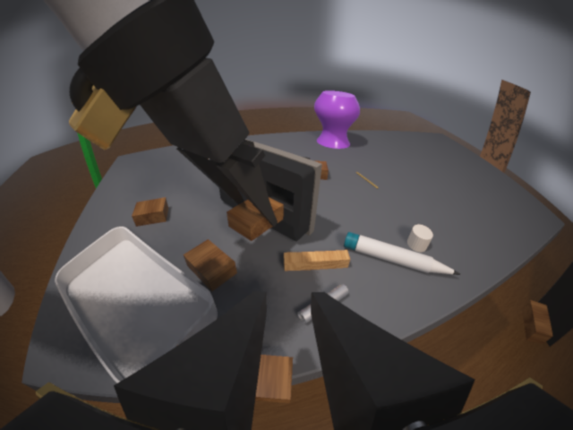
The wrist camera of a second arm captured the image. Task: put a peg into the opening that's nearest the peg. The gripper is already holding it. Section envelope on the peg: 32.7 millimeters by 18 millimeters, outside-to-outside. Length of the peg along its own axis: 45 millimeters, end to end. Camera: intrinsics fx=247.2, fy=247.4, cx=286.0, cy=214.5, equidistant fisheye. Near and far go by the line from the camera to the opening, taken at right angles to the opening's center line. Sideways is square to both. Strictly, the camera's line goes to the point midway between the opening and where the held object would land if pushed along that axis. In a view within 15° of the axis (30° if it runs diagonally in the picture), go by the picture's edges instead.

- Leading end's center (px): [271, 205]
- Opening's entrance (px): [278, 195]
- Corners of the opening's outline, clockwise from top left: [265, 181], [293, 193], [292, 211], [265, 198]
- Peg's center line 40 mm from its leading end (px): [242, 223]
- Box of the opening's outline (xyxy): [265, 181, 293, 211]
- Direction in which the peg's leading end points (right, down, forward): [0.63, -0.44, 0.64]
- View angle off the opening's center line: 49°
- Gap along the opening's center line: 9.5 mm
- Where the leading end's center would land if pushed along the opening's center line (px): [276, 201]
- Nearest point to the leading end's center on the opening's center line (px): [272, 199]
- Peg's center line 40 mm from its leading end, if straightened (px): [243, 225]

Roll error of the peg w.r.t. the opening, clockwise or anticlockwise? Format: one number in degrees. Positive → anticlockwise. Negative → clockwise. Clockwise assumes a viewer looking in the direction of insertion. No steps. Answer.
1

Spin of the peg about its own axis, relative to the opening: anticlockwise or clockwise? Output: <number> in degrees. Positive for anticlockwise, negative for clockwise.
1

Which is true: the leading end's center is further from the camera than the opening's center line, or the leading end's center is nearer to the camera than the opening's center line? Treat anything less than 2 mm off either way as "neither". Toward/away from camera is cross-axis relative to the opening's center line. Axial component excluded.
Further

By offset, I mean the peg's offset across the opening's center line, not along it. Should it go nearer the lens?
Yes
